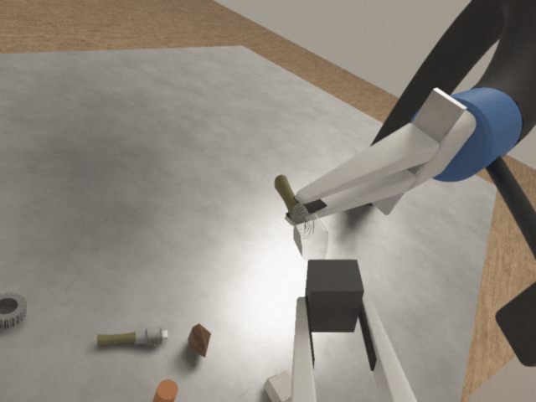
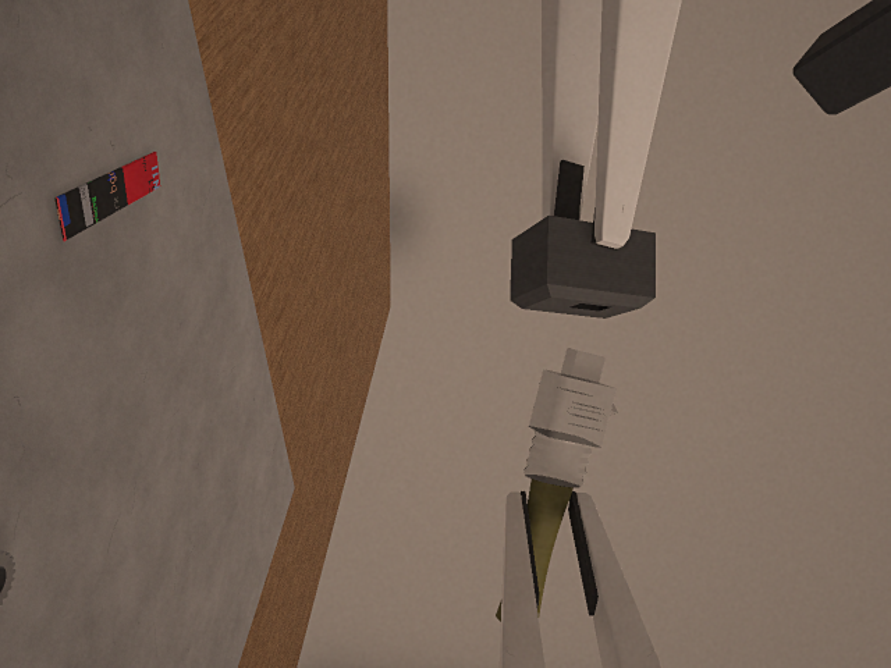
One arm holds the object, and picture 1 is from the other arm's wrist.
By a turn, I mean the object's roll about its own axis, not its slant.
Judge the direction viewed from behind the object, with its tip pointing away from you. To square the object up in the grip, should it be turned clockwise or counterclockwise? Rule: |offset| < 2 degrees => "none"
Counterclockwise
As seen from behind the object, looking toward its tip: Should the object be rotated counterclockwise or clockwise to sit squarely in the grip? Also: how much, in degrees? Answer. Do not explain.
17 degrees counterclockwise
